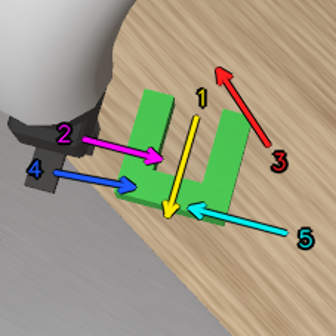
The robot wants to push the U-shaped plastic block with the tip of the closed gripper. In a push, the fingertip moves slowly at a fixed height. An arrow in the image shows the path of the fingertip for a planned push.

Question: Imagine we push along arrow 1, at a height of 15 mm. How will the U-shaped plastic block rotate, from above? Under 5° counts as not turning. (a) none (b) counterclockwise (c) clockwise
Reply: a
